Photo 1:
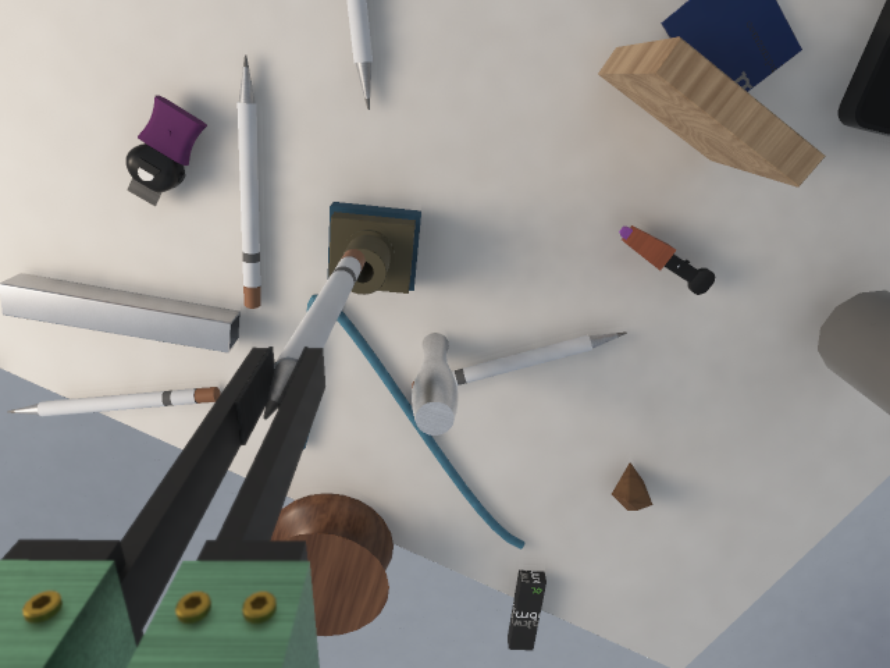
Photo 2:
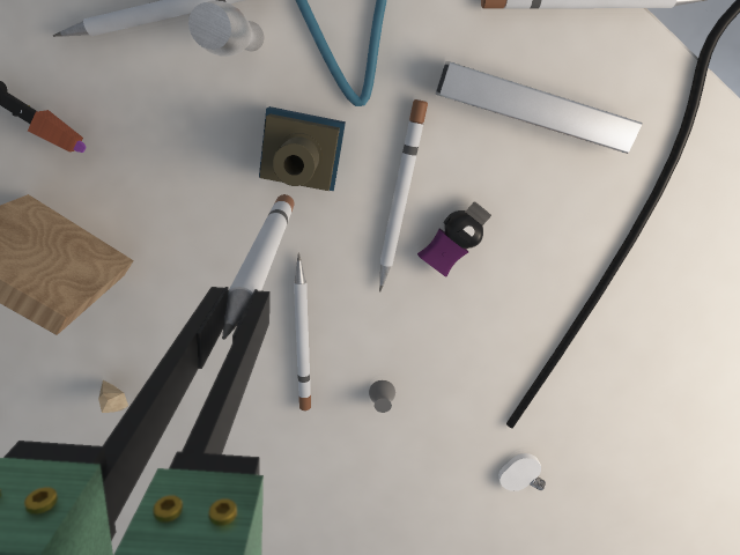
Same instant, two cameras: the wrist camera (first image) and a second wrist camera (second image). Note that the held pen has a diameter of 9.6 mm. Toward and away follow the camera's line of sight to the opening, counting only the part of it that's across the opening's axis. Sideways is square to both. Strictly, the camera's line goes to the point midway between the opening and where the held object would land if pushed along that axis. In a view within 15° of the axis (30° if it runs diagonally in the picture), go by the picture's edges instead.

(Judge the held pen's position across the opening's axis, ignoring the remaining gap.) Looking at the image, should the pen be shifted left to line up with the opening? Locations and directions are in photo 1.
No
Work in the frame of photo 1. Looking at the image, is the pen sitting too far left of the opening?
Yes
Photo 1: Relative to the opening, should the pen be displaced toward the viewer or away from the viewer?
Away from the viewer
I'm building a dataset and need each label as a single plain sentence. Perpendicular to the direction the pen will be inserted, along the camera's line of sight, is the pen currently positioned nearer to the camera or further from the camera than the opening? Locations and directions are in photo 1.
It is positioned nearer to the camera.
